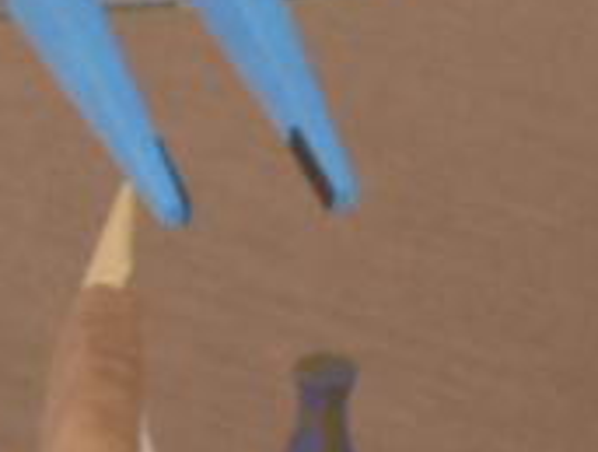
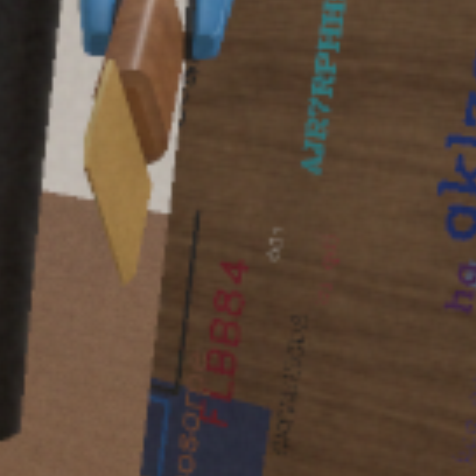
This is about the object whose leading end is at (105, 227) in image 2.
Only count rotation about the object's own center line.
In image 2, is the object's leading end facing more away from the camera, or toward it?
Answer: toward
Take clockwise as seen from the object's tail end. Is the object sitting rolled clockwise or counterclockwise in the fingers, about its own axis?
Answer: clockwise
